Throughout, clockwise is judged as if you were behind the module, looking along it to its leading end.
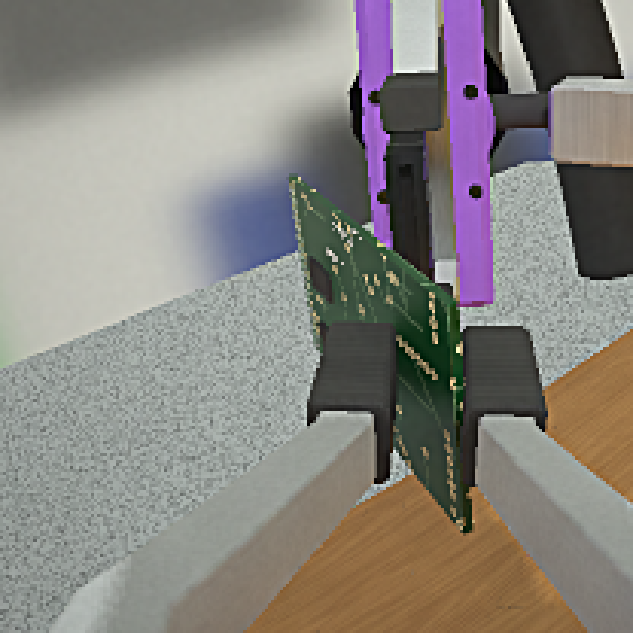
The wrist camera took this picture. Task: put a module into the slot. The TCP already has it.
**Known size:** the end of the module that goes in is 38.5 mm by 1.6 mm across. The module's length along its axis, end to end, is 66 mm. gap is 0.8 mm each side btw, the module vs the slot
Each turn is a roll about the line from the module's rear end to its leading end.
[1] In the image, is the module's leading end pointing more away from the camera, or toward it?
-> away

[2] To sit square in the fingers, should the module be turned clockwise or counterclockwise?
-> clockwise
